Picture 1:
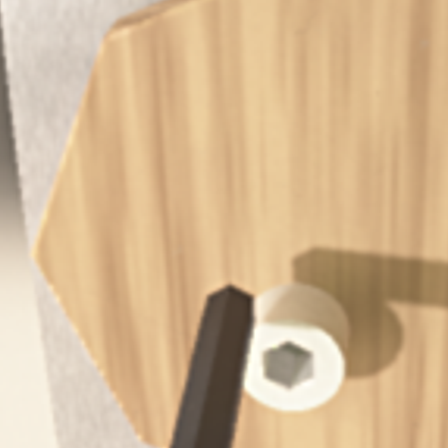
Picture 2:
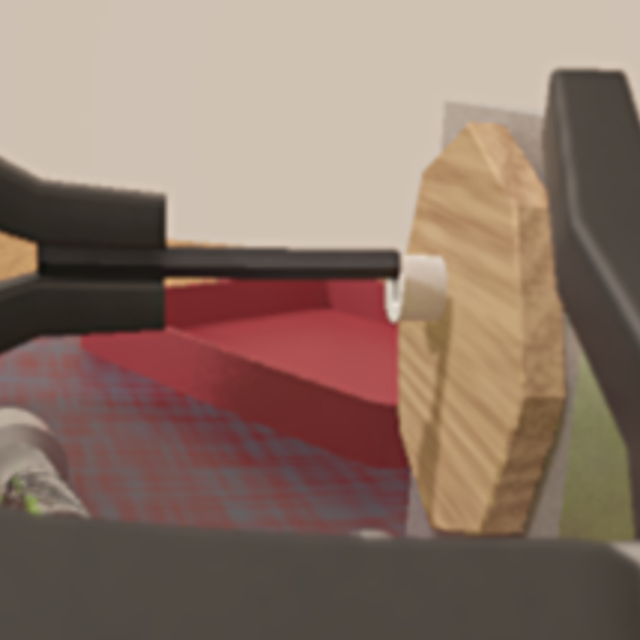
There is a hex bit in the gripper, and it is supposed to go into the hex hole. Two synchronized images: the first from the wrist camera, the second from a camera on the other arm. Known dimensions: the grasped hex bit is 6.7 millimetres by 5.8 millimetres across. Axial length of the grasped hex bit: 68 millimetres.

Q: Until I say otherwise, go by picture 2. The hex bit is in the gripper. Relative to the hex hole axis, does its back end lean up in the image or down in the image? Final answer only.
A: Down
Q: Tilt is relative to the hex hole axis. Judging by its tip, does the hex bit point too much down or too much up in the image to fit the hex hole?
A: up
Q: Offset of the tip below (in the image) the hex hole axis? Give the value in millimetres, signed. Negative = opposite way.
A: -4.6
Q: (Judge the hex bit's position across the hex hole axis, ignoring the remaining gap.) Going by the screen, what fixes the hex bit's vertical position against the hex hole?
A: Bring it lower
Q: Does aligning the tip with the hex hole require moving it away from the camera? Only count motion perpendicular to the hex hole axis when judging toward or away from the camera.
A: Yes
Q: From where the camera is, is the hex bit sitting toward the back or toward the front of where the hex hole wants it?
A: front
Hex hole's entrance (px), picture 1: [289, 366]
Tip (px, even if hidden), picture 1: [231, 306]
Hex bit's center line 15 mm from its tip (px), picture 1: [217, 374]
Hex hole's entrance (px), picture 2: [394, 288]
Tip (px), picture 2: [398, 264]
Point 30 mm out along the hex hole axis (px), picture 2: [246, 281]
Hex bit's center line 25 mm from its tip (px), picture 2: [269, 263]
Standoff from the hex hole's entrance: 2.0 mm
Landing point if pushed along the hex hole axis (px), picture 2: [409, 265]
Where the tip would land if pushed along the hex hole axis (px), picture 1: [234, 297]
